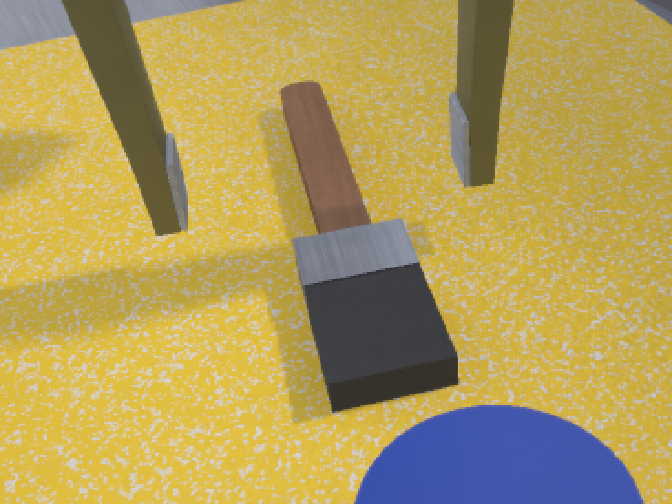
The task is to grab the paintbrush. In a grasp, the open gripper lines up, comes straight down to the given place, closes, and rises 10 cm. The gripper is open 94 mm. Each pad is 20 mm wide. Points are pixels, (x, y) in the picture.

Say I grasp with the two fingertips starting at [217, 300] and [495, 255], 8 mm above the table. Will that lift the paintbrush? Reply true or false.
true
